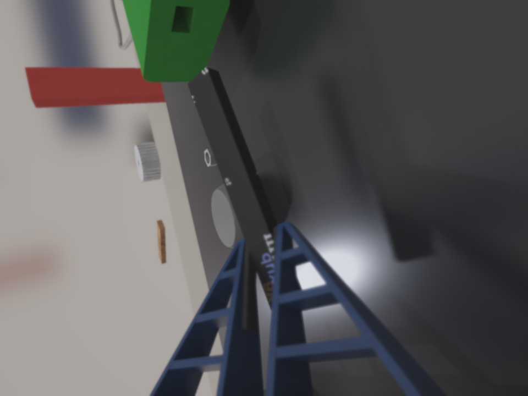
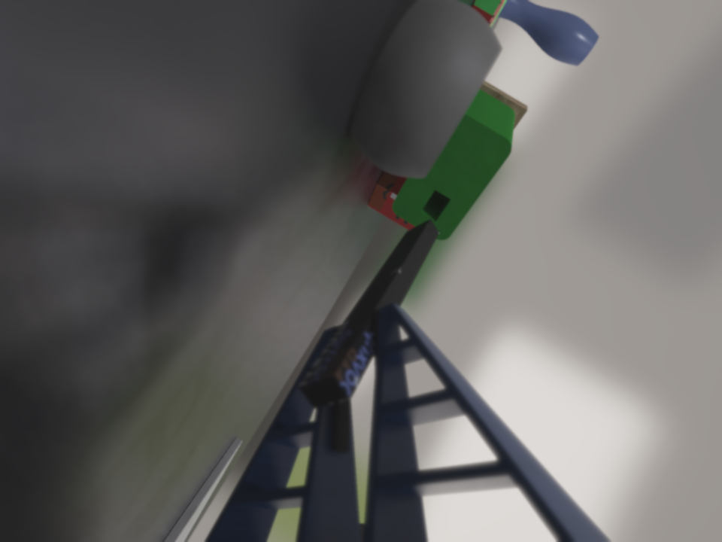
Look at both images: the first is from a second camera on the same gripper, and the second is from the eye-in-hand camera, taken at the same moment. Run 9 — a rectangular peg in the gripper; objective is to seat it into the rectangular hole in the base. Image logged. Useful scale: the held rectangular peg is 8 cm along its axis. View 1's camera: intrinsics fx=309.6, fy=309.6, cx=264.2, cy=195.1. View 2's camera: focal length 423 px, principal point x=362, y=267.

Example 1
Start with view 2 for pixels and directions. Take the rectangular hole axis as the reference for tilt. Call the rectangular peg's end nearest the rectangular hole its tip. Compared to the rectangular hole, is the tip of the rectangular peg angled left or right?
Right.

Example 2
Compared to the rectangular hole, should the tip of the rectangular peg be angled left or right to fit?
Left.

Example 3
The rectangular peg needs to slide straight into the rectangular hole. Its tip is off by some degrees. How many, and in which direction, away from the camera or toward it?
3.1 degrees, away from the camera.

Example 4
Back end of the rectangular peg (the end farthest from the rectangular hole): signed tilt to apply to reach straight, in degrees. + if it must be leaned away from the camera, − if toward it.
3.1°

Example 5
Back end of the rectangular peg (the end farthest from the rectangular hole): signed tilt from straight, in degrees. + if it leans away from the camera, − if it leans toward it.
-3.1°

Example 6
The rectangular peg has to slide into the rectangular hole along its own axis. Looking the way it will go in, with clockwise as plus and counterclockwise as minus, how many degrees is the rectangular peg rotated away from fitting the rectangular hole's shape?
+27.6°

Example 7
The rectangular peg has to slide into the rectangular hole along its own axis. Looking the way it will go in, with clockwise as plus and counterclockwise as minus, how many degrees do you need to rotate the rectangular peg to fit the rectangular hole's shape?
-27.6°

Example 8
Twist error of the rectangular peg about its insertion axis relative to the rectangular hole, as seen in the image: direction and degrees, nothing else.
clockwise 27.6°
